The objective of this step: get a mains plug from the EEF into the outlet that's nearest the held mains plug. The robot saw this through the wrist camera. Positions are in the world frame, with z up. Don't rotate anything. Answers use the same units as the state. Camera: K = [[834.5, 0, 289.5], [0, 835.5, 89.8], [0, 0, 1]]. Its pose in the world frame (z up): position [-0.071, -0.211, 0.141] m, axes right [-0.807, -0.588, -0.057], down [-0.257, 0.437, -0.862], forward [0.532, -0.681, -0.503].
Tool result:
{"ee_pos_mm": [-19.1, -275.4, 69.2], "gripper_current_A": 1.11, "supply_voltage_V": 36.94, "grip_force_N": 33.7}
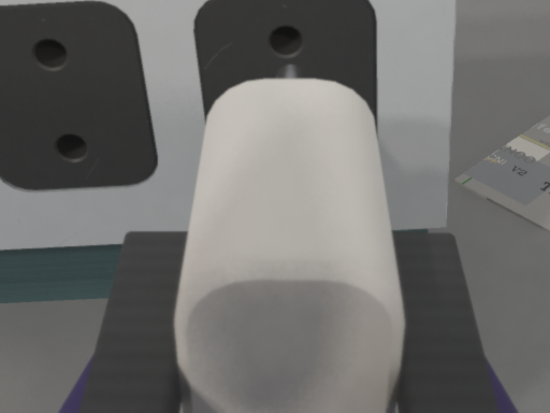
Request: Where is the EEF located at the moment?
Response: [-19.1, -275.4, 69.2]
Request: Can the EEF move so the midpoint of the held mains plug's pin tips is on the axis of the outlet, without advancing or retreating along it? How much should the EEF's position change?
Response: [0.1, 0.1, 0.1]
